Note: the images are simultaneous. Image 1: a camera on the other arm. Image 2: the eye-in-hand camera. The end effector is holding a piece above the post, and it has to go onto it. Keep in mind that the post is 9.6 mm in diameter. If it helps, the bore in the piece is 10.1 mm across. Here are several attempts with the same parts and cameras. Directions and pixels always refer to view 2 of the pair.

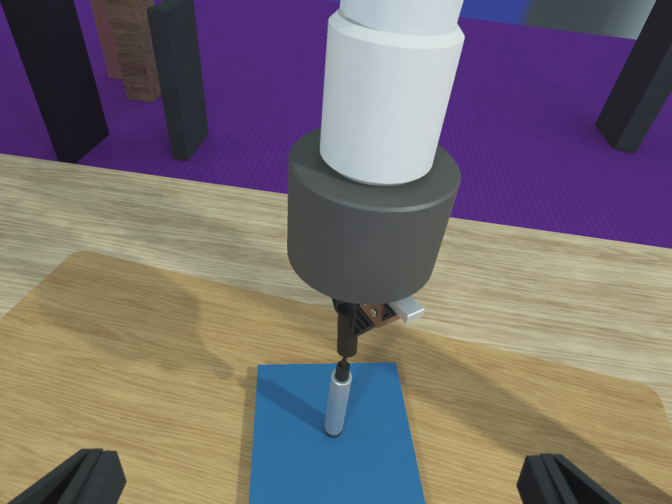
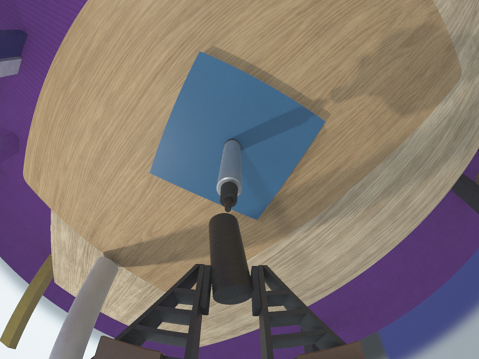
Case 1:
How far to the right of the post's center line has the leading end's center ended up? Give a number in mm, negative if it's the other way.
-1
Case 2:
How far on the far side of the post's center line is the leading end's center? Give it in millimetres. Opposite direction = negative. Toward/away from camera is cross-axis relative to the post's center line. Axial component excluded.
0
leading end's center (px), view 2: (223, 224)

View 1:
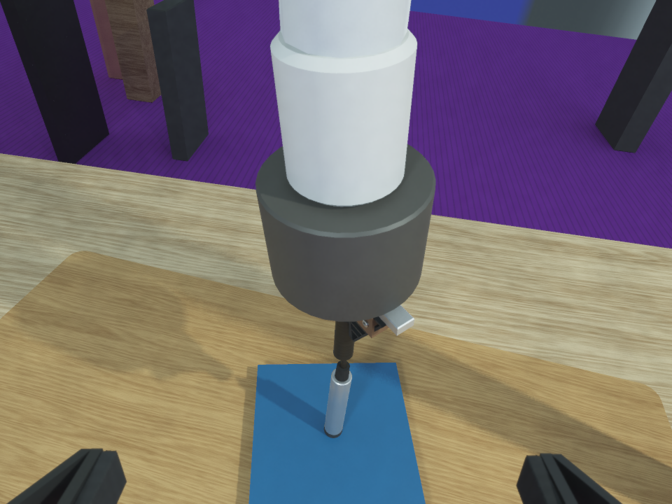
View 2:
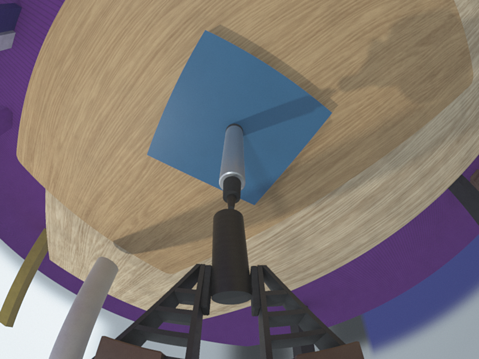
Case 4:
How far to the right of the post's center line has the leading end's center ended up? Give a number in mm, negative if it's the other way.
-1
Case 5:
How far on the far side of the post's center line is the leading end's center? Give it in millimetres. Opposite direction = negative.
-3
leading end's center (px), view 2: (228, 218)

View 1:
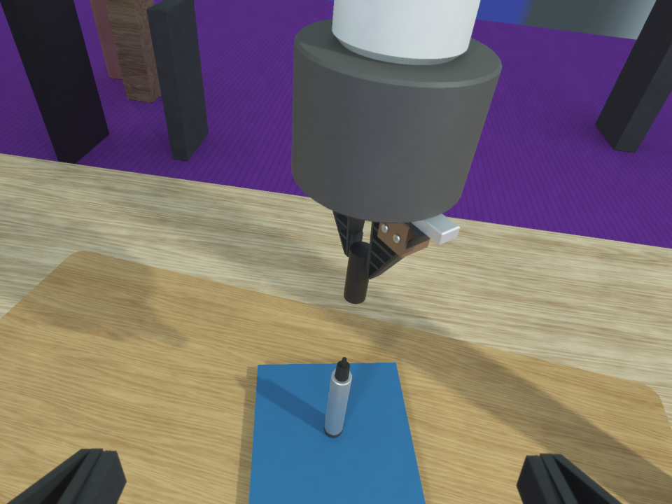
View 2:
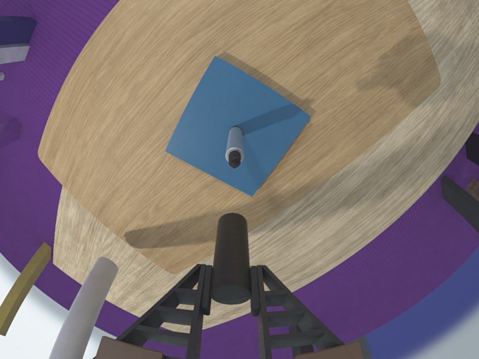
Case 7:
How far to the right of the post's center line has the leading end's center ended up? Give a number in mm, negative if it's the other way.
0
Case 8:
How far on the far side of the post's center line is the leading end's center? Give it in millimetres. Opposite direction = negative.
0
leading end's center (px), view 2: (232, 224)
